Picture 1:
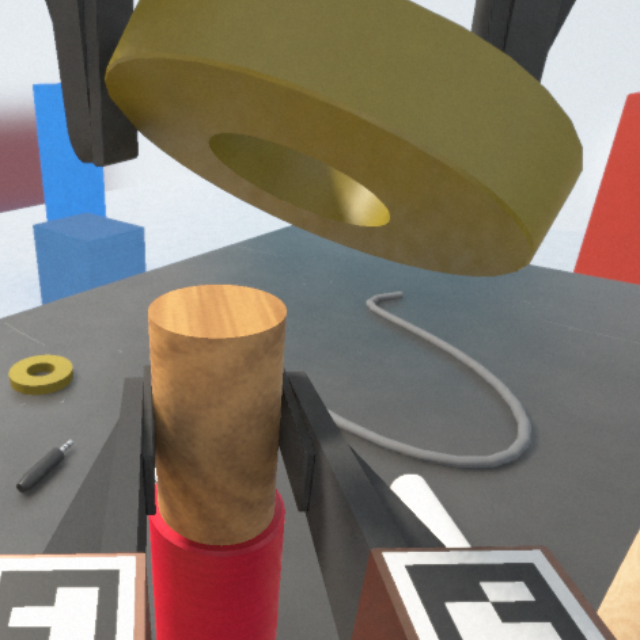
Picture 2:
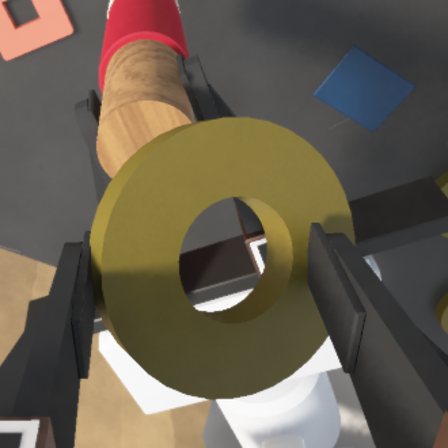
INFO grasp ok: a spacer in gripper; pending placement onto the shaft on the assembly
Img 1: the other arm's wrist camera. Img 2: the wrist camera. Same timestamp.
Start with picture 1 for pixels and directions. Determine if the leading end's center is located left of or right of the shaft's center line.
right

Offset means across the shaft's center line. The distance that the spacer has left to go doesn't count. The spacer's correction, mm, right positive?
-10.0 mm

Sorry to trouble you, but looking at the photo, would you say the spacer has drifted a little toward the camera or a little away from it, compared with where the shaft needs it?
toward

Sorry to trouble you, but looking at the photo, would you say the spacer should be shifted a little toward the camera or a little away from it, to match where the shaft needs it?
away

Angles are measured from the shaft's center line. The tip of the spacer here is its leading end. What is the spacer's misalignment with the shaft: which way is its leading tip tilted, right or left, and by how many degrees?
Left, 25.6 degrees

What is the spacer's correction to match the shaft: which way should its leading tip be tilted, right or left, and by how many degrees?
Right, 25.6 degrees

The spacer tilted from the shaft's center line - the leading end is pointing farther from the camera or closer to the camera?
closer

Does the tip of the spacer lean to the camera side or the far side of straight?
It leans to the camera side, by 24.5°.
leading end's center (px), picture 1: [295, 182]
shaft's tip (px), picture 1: [216, 308]
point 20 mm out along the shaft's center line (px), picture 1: [216, 180]
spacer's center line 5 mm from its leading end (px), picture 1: [315, 143]
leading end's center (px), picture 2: [215, 252]
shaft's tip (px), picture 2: [147, 147]
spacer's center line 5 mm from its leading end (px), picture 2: [227, 257]
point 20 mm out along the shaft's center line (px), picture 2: [148, 199]
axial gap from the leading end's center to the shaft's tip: 22.0 mm
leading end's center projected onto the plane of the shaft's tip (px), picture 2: [204, 190]
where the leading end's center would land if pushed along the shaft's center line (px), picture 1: [285, 348]
